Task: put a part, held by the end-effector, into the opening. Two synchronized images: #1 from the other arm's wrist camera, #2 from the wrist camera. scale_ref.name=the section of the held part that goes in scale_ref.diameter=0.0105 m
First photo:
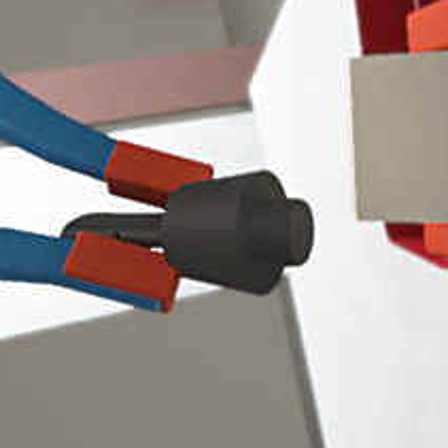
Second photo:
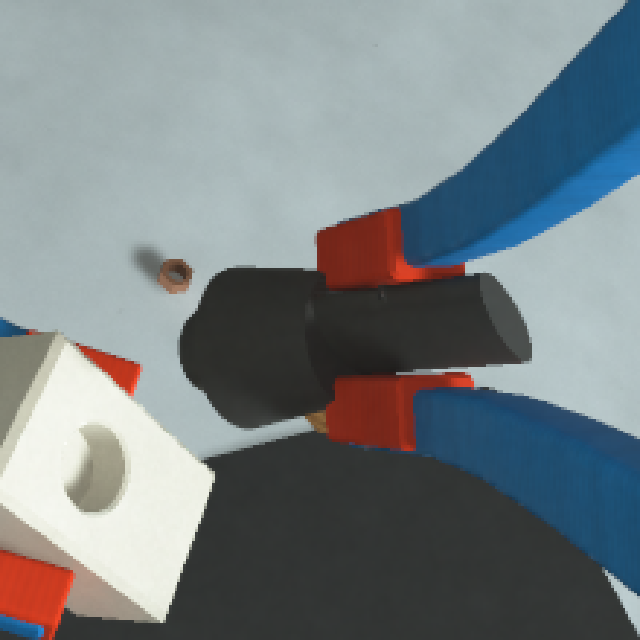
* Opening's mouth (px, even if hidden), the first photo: [375, 130]
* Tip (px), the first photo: [302, 232]
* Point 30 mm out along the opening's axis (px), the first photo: [198, 135]
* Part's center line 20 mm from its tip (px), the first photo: [188, 230]
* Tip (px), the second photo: [205, 351]
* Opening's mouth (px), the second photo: [96, 467]
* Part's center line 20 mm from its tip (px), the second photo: [342, 336]
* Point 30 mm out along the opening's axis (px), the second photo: [297, 462]
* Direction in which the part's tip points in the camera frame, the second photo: [-0.80, 0.13, 0.59]
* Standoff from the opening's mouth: 12.0 mm
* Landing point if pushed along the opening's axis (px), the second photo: [134, 358]
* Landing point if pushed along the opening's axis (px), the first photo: [377, 233]
